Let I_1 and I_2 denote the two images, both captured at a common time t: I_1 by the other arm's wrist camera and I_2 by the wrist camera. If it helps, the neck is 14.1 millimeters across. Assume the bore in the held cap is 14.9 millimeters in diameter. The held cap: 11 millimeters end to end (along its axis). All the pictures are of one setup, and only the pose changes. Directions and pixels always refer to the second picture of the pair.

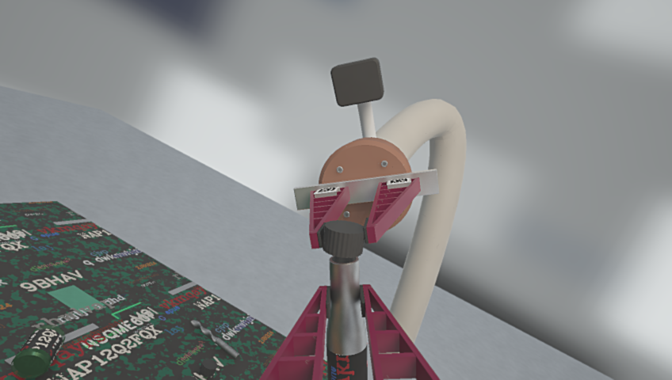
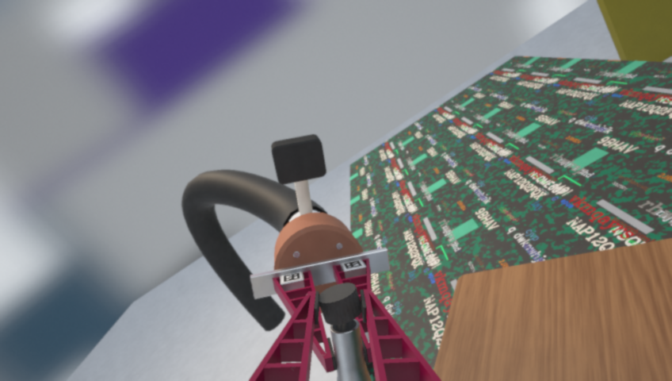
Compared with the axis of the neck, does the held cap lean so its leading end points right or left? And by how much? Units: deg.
8° right
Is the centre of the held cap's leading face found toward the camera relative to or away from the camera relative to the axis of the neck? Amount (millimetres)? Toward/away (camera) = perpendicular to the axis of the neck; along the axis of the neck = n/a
1 mm away
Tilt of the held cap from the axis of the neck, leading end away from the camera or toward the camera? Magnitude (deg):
1° toward
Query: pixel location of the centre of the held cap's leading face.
(343, 314)
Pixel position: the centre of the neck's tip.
(344, 325)

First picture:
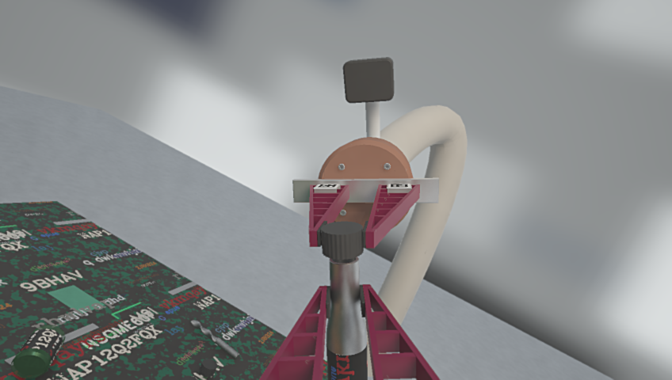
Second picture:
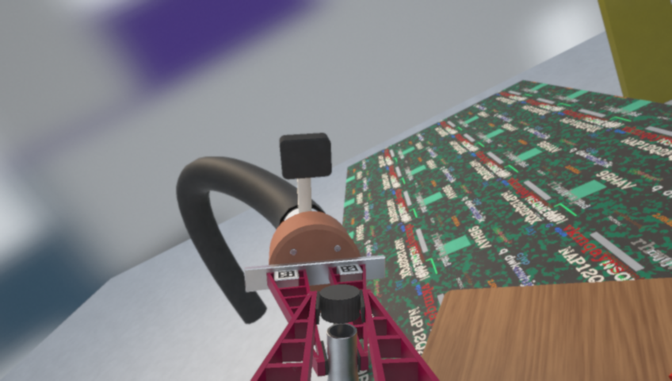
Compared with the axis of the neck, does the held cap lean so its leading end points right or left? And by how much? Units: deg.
0°
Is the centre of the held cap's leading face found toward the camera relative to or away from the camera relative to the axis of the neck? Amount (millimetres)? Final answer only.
5 mm away
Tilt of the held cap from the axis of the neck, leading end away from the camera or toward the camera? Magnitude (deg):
2° toward
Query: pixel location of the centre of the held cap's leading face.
(340, 314)
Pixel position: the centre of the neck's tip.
(341, 330)
